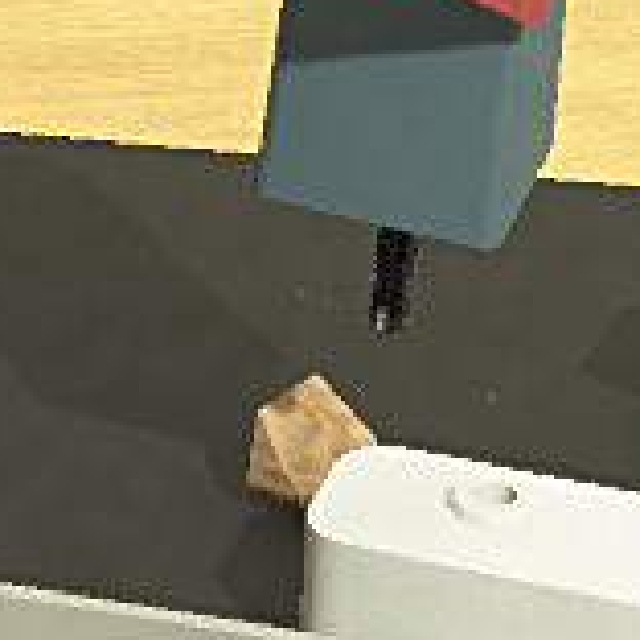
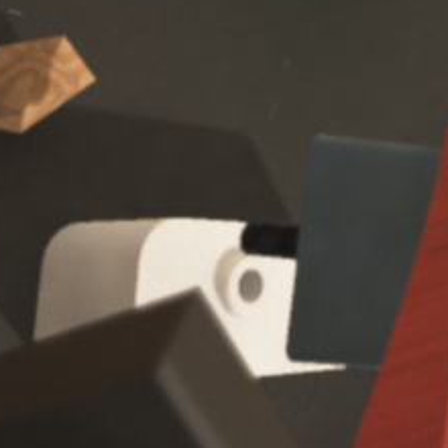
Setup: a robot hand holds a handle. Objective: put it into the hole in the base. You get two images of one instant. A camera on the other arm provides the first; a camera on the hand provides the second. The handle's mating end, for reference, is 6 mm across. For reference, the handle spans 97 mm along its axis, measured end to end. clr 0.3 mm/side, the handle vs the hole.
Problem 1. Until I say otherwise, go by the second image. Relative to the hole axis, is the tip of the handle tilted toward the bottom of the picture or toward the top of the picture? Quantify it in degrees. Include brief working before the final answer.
Tip at (250, 238)
30 mm back along its center line: (396, 251)
If it were straight, that would be at (390, 233)
The difference has a component of 17.9 px toward the bottom of the picture
At about 6.52 px/mm, that's 17.9 / 6.52 = 2.7 mm
Its rear end leans asin(2.7 / 30) = 5° that way, so its tip points toward the top of the picture
Final answer: Up, 5°
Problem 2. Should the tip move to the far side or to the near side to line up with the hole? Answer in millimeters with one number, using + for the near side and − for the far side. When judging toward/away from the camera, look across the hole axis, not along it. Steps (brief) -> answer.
The second image: tip at (250, 238), hole at (250, 285)
The first image: tip at (387, 324), hole at (493, 493)
Let g be the gap along the axis, d the offset away from the second image's camera, and s the offset downward in the second image
s ≈ -8.4 mm
In the second image it looks -0.6 mm out along the axis: 0.7 g + 0.71 d + 0.02 s = -0.6
In the first image it looks -17.4 mm across the axis (right is positive): 0.99 d - 0.16 s = -17.4
Solving: g = 18.6 mm, d = -18.9 mm
Final answer: -18.9
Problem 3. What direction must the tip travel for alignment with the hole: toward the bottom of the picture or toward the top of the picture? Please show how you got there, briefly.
Tip at (250, 238), hole at (250, 285)
Gap along the axis ≈ 18.7 mm
Pushed straight in, it lands at (174, 240)
Its miss has a component of 46.5 px toward the top of the picture
Scale that way ≈ 5.54 px/mm
Offset = 46.5 / 5.54 = 8.4 mm
Final answer: Down
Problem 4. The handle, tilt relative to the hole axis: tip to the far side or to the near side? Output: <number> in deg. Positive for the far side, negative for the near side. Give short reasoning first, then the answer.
Tip at (250, 238)
30 mm back along its center line: (396, 251)
If it were straight, that would be at (390, 233)
The difference has a component of 7.8 px to the far side
At about 4.01 px/mm, that's 7.8 / 4.01 = 1.9 mm
Its rear end leans asin(1.9 / 30) = 4° that way, so its tip points to the near side
Final answer: -4
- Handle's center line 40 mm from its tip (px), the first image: (421, 47)
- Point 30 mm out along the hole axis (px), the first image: (516, 293)
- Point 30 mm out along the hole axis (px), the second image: (373, 285)
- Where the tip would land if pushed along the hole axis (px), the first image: (379, 443)
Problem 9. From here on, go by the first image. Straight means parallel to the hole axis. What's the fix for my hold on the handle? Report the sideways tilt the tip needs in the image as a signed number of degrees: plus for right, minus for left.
3°
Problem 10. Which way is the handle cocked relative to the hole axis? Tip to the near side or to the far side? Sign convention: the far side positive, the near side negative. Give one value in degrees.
+6
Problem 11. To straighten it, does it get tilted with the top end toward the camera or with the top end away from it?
Top away
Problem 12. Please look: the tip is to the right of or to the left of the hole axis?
Left
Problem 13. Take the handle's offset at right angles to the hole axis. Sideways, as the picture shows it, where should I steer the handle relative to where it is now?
Further right
